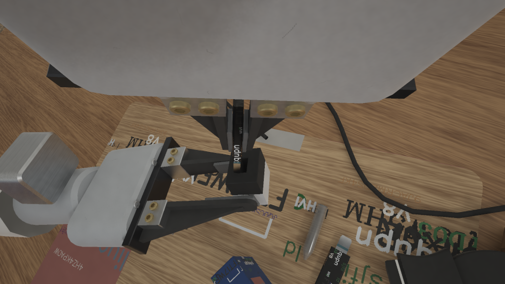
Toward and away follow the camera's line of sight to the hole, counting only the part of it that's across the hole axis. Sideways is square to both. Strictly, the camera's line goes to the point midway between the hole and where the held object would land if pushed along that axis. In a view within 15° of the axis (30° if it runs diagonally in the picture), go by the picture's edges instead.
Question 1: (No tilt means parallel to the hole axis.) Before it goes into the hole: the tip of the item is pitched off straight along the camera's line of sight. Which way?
Toward the lens
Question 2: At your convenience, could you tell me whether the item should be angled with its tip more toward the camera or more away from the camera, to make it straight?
Away
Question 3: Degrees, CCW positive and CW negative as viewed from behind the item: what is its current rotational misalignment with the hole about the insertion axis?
9°
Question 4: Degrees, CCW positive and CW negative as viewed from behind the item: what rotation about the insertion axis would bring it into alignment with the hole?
-9°
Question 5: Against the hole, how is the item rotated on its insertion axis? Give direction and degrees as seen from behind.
Anticlockwise 9°
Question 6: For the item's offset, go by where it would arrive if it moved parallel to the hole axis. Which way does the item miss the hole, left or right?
left
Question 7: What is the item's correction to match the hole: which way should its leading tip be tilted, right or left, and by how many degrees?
Right, 21 degrees
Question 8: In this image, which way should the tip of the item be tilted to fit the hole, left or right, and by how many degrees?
Right, 21 degrees
